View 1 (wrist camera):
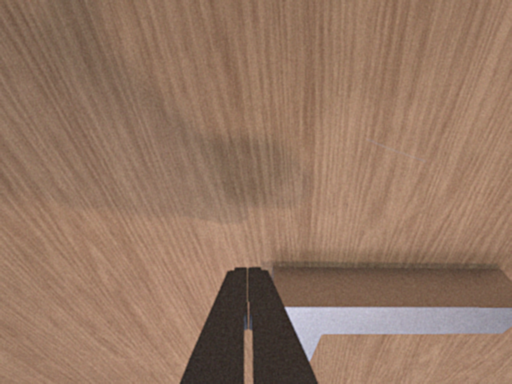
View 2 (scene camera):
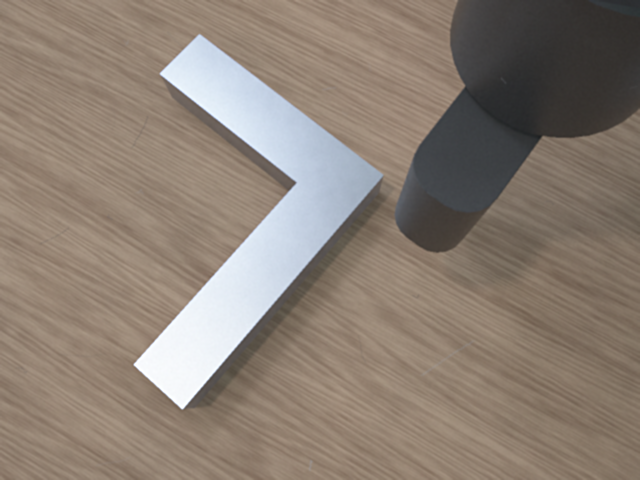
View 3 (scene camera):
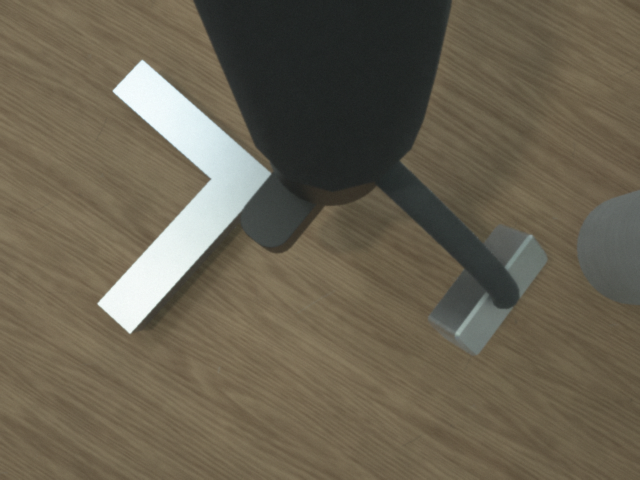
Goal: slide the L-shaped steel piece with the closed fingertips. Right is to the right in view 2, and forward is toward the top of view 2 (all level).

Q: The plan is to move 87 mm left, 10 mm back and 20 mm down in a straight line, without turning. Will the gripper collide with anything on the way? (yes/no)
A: yes
